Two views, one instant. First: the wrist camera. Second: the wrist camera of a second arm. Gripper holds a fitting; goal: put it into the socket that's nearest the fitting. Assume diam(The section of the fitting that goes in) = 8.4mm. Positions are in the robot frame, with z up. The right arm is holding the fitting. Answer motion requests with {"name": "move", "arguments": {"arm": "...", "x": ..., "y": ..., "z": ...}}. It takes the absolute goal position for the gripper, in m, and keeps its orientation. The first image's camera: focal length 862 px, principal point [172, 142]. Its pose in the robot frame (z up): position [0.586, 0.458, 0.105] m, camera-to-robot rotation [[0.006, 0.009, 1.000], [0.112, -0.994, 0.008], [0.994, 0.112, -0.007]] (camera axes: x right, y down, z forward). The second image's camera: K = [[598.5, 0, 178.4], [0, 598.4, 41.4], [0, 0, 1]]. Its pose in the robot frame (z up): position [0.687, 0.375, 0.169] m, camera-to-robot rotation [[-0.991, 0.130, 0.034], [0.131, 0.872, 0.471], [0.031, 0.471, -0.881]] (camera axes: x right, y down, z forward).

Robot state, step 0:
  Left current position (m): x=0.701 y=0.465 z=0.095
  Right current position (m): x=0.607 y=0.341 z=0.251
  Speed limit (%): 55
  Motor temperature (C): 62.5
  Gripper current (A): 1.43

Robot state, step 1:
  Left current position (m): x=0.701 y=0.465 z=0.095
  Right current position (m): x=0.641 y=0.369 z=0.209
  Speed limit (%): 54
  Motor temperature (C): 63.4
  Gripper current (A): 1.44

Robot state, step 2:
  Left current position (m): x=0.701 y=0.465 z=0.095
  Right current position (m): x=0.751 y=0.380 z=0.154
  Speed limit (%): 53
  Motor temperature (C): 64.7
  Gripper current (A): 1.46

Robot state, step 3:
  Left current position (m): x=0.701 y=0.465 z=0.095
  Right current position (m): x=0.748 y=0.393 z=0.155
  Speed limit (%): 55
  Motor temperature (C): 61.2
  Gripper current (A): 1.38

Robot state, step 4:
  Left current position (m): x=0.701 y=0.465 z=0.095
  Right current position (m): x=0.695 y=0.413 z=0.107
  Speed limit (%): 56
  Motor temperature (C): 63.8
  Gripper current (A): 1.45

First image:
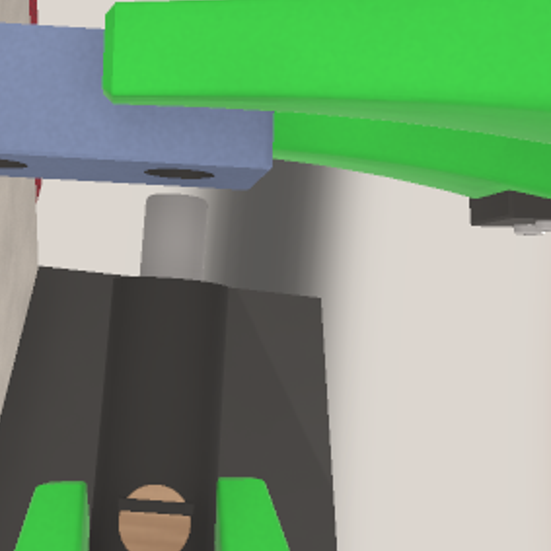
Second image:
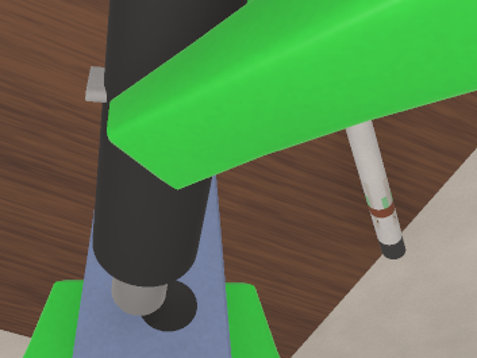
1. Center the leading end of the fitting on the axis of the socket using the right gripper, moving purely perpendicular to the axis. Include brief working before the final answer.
Now at x=0.695 y=0.413 z=0.107
Move by x=-0.005 y=0.001 z=0.000
x: 0.695 - 0.005 = 0.690
y: 0.413 + 0.001 = 0.414
z: 0.107 + 0.000 = 0.107
Answer: {"name": "move", "arguments": {"arm": "right", "x": 0.690, "y": 0.414, "z": 0.107}}
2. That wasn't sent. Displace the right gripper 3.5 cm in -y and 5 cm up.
{"name": "move", "arguments": {"arm": "right", "x": 0.695, "y": 0.378, "z": 0.157}}
